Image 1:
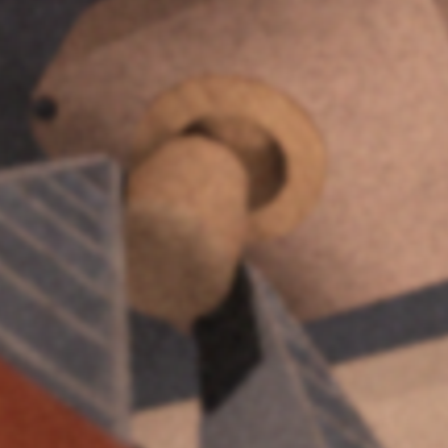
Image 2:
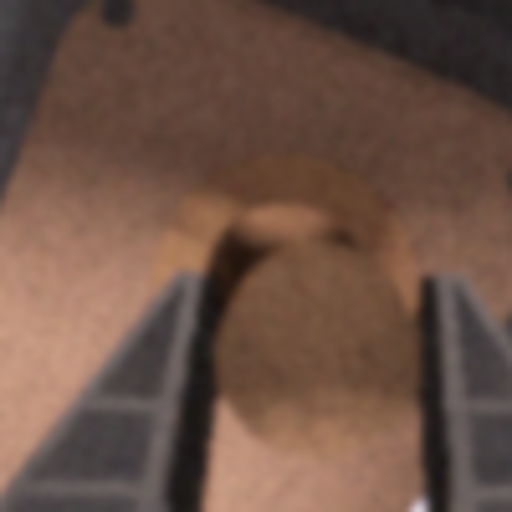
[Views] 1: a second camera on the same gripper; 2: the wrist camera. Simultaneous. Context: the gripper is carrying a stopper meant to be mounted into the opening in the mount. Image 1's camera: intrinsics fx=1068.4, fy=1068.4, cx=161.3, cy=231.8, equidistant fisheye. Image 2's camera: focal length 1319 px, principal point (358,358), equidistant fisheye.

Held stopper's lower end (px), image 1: (198,180)
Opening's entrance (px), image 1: (228,165)
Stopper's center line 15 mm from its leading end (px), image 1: (173,232)
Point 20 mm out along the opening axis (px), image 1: (209,236)
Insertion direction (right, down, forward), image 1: [0.20, -0.60, 0.77]
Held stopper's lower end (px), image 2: (316,308)
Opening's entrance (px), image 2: (284,286)
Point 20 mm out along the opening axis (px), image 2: (268,330)
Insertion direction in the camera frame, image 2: [0.04, -0.30, 0.95]
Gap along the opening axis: 9.6 mm
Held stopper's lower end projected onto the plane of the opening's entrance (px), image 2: (321,288)
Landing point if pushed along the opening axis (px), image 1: (207,148)

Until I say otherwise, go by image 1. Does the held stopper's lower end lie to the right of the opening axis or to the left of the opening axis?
Left

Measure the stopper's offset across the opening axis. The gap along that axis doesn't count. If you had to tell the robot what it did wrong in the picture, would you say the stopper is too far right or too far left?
I'd say it's too far left.

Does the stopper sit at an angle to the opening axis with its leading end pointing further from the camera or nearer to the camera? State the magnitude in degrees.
0°

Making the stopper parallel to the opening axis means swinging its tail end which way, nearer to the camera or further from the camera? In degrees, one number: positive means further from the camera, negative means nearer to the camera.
0

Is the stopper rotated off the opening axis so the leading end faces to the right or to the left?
Right

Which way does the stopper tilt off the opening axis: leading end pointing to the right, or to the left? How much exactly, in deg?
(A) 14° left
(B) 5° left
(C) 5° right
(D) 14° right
C
